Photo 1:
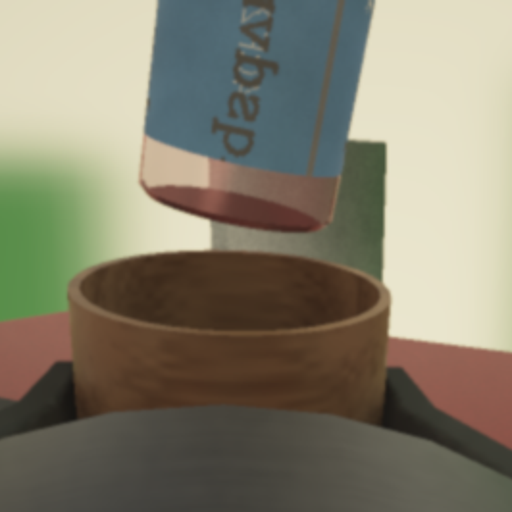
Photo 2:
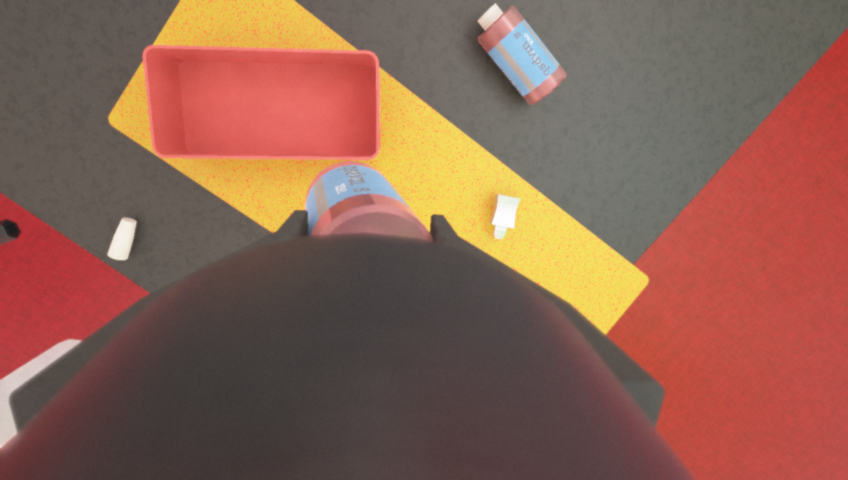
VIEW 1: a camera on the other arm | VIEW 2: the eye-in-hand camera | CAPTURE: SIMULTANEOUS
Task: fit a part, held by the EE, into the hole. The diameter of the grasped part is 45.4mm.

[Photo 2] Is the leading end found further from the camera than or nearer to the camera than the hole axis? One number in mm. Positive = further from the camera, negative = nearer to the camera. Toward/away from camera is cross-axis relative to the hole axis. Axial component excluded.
-51.0
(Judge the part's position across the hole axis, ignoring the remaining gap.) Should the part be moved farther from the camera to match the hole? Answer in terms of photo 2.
Yes
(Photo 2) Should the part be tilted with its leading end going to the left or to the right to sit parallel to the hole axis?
right
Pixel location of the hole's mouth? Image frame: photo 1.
(233, 286)
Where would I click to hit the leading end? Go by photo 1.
(235, 208)
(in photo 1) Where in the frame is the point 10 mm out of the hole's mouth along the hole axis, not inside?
(233, 231)
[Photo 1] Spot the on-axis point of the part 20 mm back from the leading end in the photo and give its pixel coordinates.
(249, 119)
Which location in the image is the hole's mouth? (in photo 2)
(350, 291)
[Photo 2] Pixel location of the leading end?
(350, 204)
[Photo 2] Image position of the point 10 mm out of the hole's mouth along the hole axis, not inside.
(350, 299)
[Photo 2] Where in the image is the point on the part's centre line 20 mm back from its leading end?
(354, 215)
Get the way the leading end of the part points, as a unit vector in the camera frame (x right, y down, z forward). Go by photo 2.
[-0.24, -0.33, 0.91]
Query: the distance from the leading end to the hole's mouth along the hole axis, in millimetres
4.9
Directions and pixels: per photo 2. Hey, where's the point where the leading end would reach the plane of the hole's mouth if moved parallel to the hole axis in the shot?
(350, 202)
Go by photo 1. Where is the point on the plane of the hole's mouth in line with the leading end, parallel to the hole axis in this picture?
(235, 229)
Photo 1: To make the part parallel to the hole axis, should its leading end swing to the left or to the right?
right
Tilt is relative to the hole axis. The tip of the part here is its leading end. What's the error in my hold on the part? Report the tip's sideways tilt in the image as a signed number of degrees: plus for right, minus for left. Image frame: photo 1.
-9°
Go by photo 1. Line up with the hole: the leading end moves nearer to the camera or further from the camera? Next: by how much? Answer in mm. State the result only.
51.5 mm nearer
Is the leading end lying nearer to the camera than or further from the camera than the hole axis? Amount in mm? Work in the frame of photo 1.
51.5 mm further
